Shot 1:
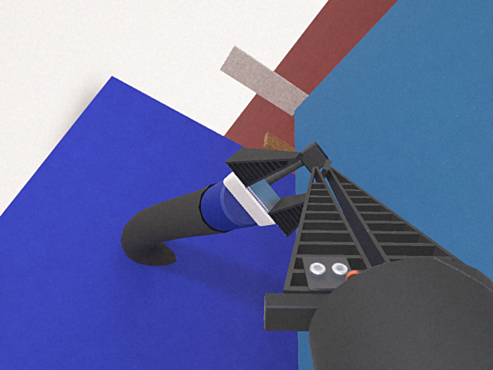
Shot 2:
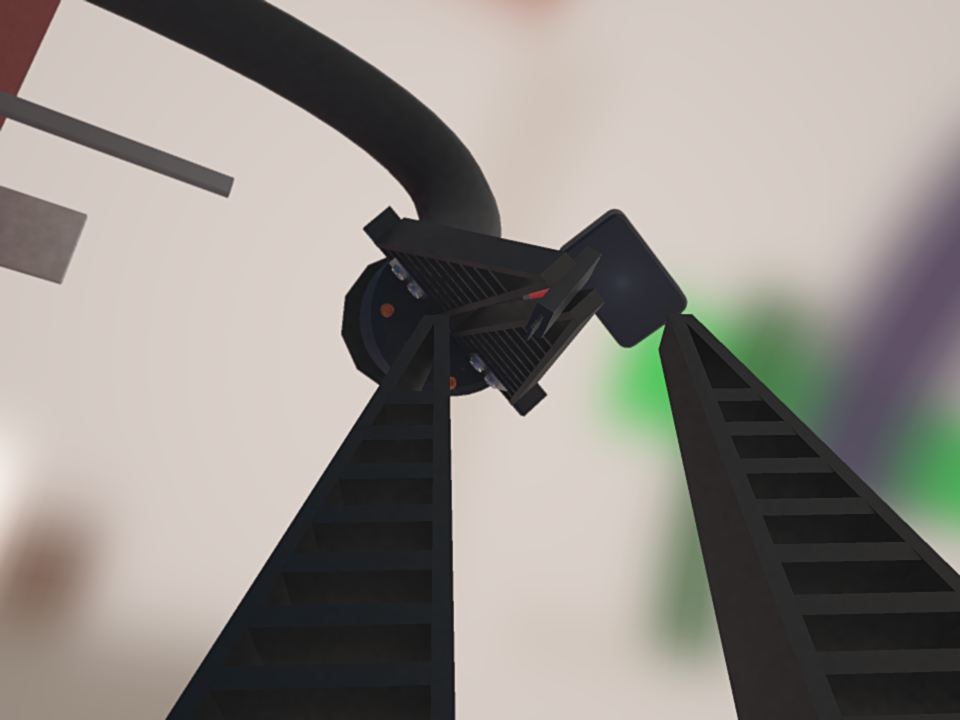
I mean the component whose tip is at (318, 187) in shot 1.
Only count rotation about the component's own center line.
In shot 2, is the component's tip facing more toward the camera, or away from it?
toward
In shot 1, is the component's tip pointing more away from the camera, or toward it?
away
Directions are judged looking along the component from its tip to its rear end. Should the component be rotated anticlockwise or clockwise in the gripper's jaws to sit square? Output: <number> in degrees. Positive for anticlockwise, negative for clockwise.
-25
